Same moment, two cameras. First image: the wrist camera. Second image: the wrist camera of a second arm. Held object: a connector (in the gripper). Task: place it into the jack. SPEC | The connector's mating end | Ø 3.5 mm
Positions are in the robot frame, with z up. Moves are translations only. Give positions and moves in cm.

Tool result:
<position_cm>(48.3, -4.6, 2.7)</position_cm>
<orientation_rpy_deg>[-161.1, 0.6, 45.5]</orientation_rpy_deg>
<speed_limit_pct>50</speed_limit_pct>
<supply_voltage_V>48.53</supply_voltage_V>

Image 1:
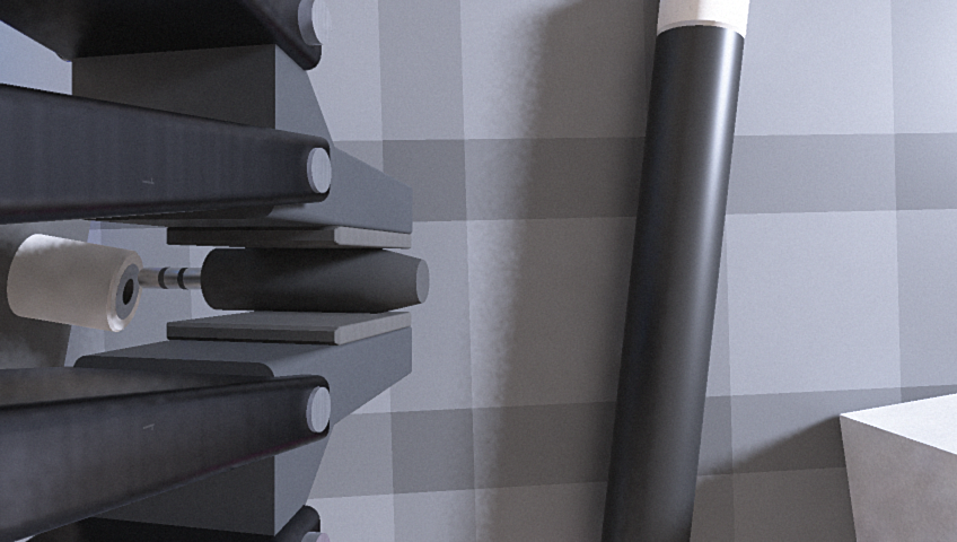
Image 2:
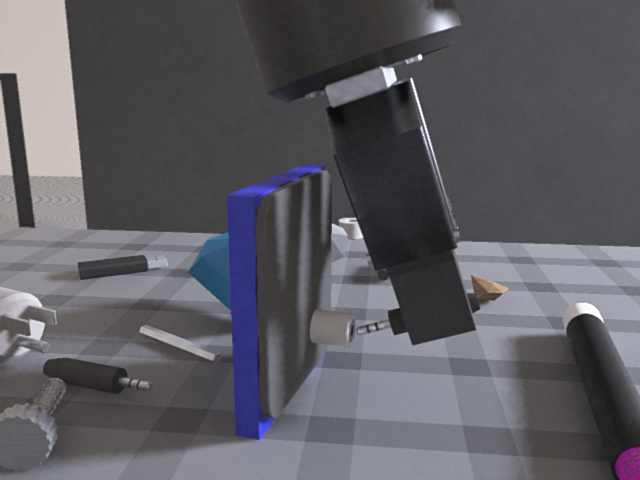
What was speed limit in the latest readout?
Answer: 50%
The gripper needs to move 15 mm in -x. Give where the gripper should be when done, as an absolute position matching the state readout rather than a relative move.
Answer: (46.8, -4.6, 2.7)
